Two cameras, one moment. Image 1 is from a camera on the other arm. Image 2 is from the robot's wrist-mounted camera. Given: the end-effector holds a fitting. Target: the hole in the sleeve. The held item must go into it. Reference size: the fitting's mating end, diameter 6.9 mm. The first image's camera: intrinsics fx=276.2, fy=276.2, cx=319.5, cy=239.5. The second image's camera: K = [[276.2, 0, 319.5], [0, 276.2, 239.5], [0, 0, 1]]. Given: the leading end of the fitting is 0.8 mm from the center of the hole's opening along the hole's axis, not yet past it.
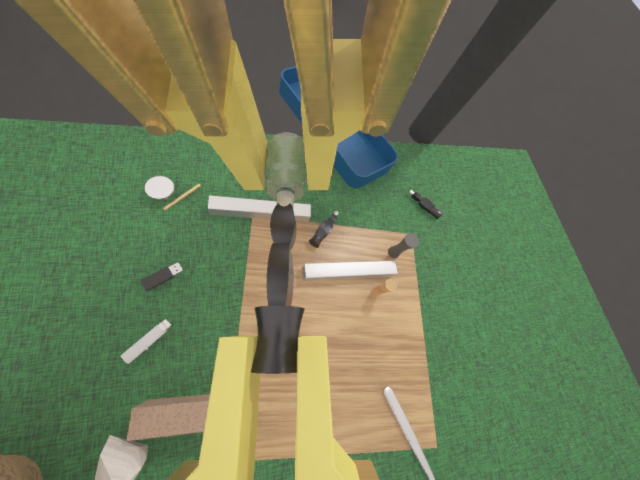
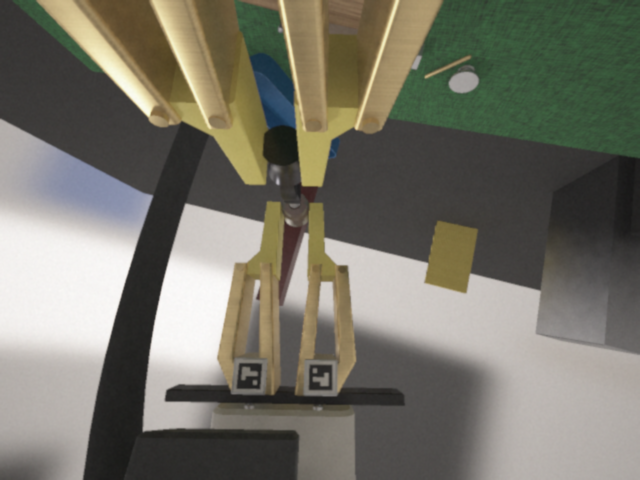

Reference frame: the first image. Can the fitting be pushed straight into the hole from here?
Yes. It's lined up and straight, so push it straight in.
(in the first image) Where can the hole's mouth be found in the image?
[285, 192]
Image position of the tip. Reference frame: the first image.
[285, 194]
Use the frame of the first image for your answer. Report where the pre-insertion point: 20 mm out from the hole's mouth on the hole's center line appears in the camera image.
[283, 238]
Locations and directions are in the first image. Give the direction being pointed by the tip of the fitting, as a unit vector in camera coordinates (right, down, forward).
[0.00, -0.94, 0.35]
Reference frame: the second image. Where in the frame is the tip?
[294, 202]
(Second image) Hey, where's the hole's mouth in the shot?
[294, 203]
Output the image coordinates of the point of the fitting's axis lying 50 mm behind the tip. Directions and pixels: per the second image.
[286, 164]
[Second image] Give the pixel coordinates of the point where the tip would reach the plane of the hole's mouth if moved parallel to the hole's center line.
[294, 203]
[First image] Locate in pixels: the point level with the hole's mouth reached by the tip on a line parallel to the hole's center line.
[285, 192]
